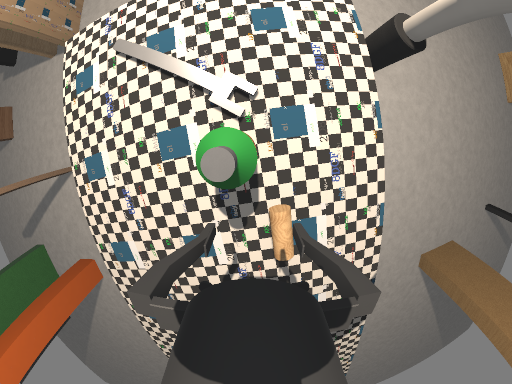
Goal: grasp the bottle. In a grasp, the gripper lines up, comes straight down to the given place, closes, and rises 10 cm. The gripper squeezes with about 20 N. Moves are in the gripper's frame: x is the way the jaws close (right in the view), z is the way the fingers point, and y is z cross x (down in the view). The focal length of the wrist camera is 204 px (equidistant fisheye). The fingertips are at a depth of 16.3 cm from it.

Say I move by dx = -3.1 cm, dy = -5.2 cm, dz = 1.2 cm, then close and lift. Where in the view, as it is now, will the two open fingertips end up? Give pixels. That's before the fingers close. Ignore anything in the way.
(179, 164) and (254, 163)

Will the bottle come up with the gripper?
Yes

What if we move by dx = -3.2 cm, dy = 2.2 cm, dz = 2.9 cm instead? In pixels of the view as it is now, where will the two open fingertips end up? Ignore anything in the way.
(191, 235) and (253, 236)

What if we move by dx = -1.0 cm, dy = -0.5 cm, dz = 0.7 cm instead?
(205, 219) and (280, 219)

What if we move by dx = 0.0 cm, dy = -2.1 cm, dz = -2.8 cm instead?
(206, 218) and (302, 218)

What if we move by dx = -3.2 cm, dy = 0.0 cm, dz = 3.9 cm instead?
(192, 211) and (254, 211)
